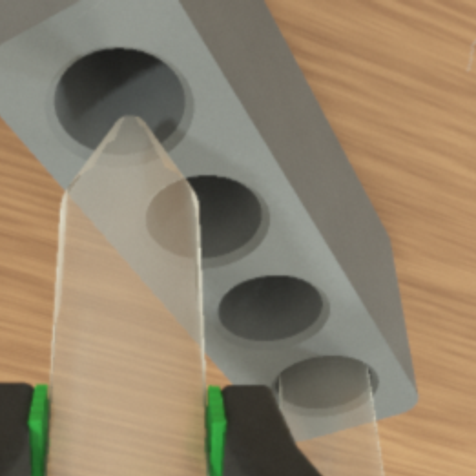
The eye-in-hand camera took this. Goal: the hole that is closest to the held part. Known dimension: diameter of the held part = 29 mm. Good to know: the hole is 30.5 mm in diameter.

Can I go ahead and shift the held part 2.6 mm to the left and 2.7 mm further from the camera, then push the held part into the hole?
Yes. It's already straight, so go ahead.
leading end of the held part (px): (130, 128)
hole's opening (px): (119, 110)
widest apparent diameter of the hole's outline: 131 px
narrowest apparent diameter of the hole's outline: 106 px
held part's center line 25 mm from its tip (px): (129, 209)
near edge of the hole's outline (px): (120, 53)
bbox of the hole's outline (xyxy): [53, 53, 185, 160]
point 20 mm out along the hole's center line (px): (118, 170)
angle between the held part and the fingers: 27.8 degrees
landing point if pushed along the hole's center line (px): (130, 100)
